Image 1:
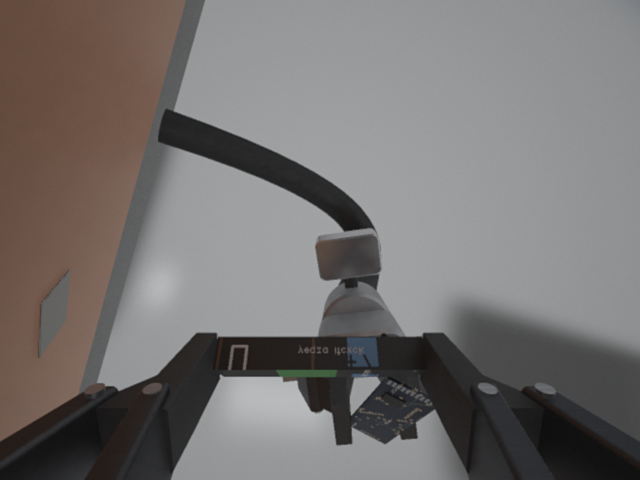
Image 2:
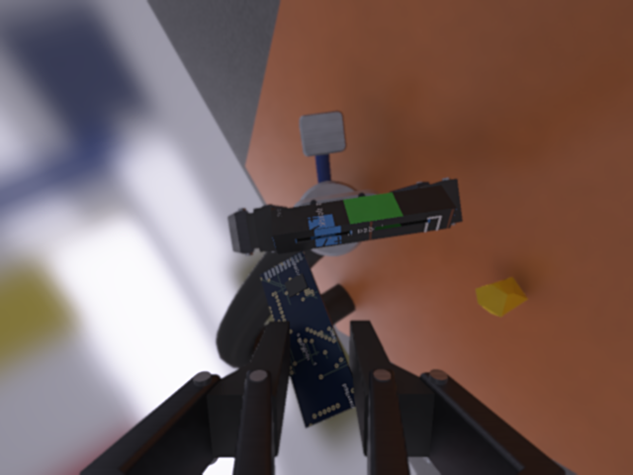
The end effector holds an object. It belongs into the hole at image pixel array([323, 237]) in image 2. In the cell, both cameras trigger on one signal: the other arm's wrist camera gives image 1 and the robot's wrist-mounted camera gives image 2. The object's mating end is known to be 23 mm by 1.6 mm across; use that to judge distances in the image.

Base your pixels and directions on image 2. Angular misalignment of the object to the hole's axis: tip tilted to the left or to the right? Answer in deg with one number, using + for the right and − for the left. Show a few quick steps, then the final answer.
Tip at [281, 263]
50 mm back along its center line: [321, 377]
If it were straight, that would be at [288, 377]
The difference has a component of 31.1 px to the right
At about 2.86 px/mm, that's 31.1 / 2.86 = 10.9 mm
Its back end leans asin(10.9 / 50) = 13° that way, so its tip points to the left
Final answer: -13
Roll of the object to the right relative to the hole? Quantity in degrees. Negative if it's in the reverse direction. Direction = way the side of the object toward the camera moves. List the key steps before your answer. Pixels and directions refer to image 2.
Across its tip, its midline runs from [260, 275] to [303, 250]
Matched to the hole, that would run from [256, 271] to [305, 255]
So it's rolled about 23° to the left
Final answer: -23
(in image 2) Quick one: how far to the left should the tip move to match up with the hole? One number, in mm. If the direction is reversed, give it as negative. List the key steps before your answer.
Tip at [281, 263], hole at [323, 237]
Gap along the axis ≈ 1.5 mm
Pushed straight in, it lands at [281, 260]
Its miss has a component of 44.9 px to the left
Scale that way ≈ 2.3 px/mm
Offset = 44.9 / 2.3 = 19.5 mm
Final answer: -19.5
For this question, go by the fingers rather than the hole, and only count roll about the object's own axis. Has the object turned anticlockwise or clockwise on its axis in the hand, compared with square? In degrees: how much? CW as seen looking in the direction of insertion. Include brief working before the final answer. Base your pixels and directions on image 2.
Across its tip, its midline runs from [260, 275] to [303, 250]
Square in the fingers, that would run from [256, 271] to [305, 255]
So it's rolled about 25° anticlockwise
Final answer: 25° anticlockwise
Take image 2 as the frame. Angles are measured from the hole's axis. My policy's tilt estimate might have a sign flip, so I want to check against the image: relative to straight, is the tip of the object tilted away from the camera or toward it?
The tip is tilted toward the camera.
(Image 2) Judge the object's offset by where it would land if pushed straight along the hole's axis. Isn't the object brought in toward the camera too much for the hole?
No
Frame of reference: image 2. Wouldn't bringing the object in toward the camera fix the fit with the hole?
Yes
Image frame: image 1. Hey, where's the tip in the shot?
[414, 389]
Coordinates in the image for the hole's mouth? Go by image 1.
[362, 359]
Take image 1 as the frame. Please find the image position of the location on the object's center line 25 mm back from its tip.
[391, 409]
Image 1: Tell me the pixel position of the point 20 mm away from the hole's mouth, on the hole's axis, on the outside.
[357, 368]
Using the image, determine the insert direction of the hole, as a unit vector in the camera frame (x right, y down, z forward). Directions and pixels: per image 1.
[0.00, -0.52, -0.85]
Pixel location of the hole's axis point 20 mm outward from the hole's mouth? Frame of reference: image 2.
[331, 274]
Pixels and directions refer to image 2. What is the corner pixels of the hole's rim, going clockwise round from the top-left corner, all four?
[296, 239], [350, 231], [350, 234], [296, 242]
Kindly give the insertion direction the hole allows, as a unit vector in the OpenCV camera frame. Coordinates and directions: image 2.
[-0.12, -0.71, 0.70]
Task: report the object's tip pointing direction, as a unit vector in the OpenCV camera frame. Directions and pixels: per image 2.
[-0.34, -0.80, 0.50]
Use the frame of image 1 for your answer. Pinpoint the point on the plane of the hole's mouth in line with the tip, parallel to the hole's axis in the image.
[415, 389]
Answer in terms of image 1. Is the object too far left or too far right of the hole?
right
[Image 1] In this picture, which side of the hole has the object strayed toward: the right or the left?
It has strayed toward the right.
